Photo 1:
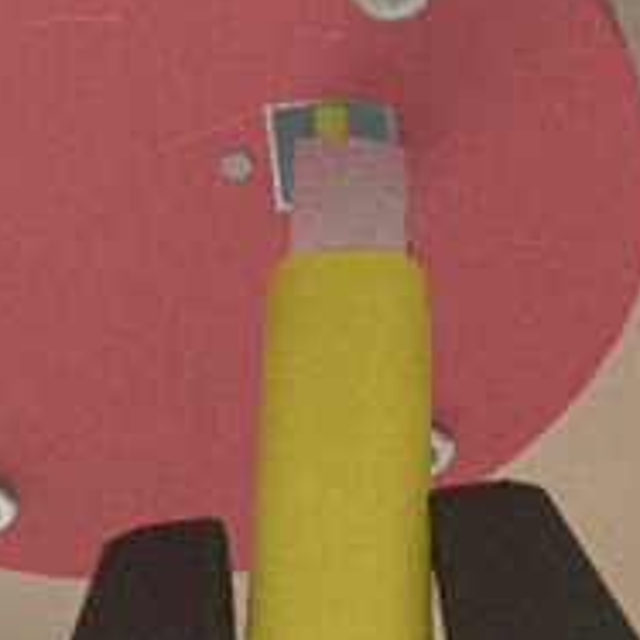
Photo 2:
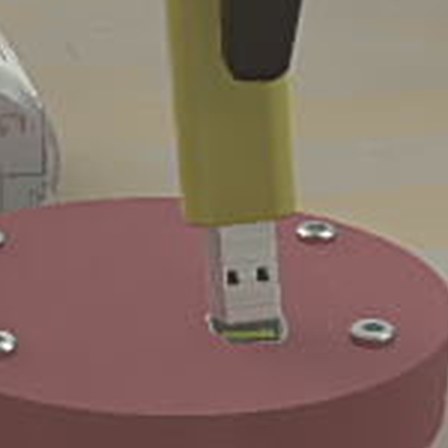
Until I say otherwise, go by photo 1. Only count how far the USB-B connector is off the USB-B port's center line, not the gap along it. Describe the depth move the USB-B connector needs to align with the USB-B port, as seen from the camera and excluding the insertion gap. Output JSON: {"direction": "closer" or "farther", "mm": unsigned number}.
{"direction": "closer", "mm": 0.6}
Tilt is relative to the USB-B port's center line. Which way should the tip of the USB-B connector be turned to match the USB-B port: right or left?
Left
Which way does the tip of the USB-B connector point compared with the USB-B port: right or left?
Right
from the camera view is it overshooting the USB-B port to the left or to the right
to the right
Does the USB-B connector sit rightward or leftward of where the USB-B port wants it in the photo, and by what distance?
Rightward, 1.1 mm
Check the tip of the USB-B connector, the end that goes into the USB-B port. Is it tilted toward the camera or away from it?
Toward the camera
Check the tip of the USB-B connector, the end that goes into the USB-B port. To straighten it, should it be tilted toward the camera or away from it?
Away from it
